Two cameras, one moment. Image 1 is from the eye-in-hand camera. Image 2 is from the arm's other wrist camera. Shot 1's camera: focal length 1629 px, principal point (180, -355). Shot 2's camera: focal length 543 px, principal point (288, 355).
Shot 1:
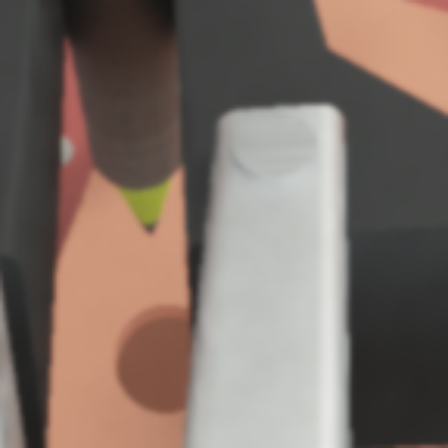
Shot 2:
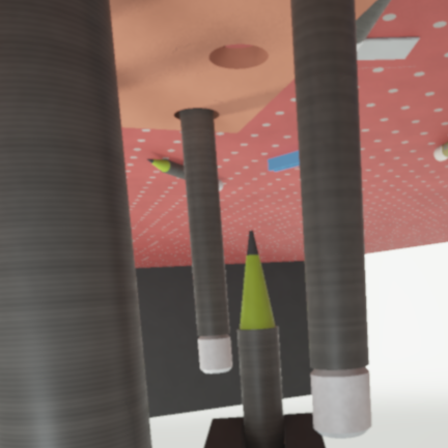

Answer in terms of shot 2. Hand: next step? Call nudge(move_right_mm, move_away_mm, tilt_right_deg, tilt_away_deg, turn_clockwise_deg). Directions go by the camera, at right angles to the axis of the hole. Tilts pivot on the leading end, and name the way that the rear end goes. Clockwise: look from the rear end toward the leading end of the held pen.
nudge(-0.1, -1.4, 0, 0, 0)
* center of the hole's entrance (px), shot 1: (166, 357)
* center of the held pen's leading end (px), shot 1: (150, 230)
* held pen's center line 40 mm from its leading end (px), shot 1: (123, 30)
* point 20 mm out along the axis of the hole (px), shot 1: (158, 293)
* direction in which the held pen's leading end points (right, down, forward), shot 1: [0.04, 0.65, 0.76]
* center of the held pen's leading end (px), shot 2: (251, 230)
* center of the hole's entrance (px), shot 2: (238, 57)
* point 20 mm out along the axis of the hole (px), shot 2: (246, 164)
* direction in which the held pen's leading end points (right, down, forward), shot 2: [-0.06, -0.99, -0.13]
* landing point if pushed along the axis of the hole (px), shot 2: (239, 60)
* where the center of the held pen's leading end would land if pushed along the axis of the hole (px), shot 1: (165, 344)
